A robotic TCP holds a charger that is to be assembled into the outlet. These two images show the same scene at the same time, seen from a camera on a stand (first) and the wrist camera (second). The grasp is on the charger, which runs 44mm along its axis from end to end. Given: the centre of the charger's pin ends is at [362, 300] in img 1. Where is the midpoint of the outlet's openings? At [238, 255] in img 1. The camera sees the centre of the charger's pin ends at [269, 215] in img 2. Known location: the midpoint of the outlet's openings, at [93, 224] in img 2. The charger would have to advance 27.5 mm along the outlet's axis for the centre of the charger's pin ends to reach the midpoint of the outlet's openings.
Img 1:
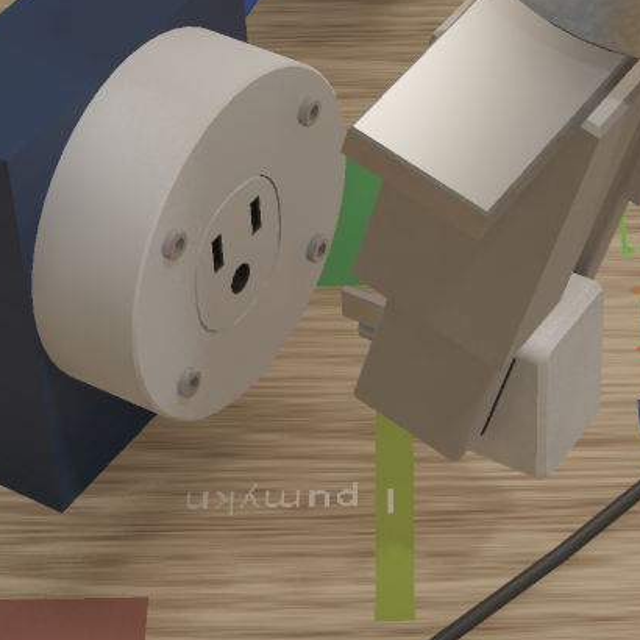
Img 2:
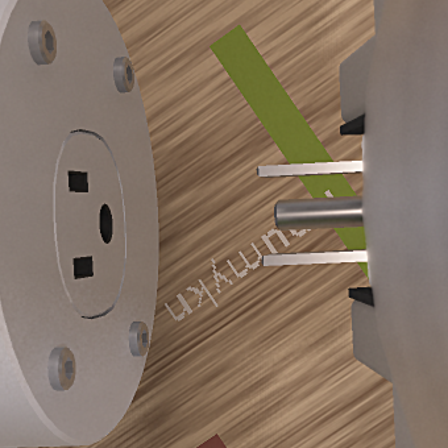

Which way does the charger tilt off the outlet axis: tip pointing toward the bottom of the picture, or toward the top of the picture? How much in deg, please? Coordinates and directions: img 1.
0°
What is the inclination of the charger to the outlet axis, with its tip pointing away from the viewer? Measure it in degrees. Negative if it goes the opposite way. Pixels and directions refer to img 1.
0
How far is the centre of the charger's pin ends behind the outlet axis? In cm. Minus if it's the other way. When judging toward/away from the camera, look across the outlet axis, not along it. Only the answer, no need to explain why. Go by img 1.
-0.07
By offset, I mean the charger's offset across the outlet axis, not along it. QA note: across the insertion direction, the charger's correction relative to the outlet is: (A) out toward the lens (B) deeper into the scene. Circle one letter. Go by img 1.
B
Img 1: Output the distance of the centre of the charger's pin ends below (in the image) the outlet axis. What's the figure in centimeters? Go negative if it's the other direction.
-0.06
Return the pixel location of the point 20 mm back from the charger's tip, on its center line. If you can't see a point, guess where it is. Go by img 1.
[455, 337]
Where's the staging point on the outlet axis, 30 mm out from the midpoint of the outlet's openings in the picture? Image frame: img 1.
[373, 308]
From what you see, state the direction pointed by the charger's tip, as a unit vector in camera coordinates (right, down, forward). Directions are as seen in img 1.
[-0.85, -0.34, 0.41]
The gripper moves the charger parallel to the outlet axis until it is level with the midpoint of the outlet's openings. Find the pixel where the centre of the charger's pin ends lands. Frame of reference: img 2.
[91, 224]
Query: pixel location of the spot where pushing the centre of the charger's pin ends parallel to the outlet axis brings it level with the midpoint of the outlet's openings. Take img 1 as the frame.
[238, 251]
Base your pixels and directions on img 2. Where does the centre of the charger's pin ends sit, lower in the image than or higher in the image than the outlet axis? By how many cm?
0.00 cm
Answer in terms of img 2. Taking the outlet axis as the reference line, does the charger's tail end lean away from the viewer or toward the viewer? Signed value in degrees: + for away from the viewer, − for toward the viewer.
0
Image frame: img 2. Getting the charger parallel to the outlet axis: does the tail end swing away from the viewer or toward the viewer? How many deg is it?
0°
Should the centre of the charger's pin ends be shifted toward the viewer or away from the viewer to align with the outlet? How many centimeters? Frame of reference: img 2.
0.09 cm away
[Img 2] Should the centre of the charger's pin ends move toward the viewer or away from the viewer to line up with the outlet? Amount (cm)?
0.09 cm away
